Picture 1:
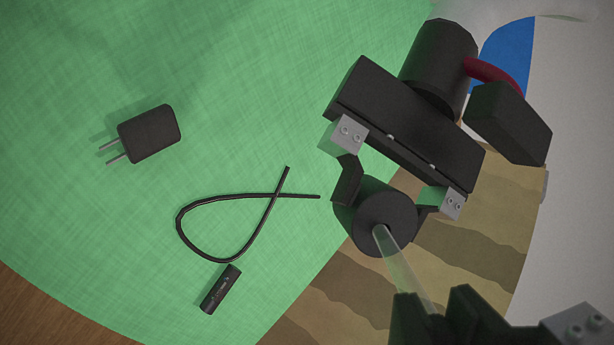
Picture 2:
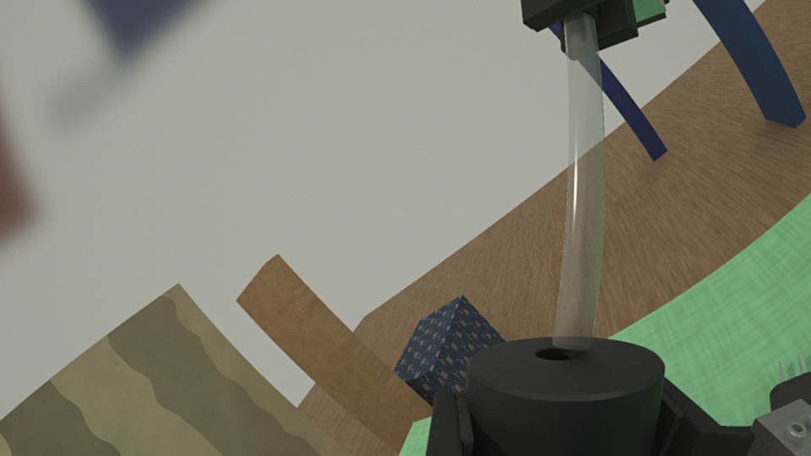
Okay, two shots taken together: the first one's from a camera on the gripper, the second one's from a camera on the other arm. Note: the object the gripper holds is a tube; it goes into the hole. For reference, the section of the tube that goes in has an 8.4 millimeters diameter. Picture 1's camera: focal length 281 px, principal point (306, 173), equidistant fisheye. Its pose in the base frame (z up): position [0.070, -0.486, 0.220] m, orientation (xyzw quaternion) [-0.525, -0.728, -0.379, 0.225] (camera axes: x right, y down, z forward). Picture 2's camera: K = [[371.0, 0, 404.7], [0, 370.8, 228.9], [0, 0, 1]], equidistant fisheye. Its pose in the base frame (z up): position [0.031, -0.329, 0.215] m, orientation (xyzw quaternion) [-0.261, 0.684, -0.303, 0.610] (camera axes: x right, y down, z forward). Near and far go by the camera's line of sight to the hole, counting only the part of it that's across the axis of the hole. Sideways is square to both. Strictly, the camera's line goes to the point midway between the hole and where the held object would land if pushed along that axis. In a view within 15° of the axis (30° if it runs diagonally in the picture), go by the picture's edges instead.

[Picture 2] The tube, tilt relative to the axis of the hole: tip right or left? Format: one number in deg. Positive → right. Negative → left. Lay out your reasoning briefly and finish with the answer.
Tip at (571, 347)
50 mm back along its center line: (586, 120)
If it were straight, that would be at (561, 109)
The difference has a component of 24.5 px right
At about 4.36 px/mm, that's 24.5 / 4.36 = 5.6 mm
Its tail end leans asin(5.6 / 50) = 6° that way, so its tip points left
=> -6

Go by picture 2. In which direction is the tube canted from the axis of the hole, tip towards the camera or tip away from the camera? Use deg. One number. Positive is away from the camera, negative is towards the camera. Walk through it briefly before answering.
If it were straight, the tube would be seen about 75° from end-on
It's seen about 83° from end-on
Its tail end leans 83 - 75 = 8° away from the camera, so its tip points towards the camera
=> -8

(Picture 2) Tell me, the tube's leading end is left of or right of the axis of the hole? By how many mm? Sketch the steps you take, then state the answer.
Tip at (571, 347), hole at (558, 353)
Gap along the axis ≈ 1.1 mm
Pushed straight in, it lands at (570, 352)
Its miss has a component of 12.3 px right
Scale that way ≈ 4.71 px/mm
Offset = 12.3 / 4.71 = 2.6 mm
=> right, 2.6 mm
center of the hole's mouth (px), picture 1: (382, 232)
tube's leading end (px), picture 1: (379, 230)
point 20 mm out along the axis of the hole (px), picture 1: (397, 247)
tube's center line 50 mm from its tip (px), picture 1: (404, 277)
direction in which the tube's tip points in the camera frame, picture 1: [0.05, -0.16, 0.99]
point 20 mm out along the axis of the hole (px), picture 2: (560, 256)
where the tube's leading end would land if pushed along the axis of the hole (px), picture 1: (378, 230)

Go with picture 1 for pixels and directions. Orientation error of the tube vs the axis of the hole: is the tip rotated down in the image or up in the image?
up

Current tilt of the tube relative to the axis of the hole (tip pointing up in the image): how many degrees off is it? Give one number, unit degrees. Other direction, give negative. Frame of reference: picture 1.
6
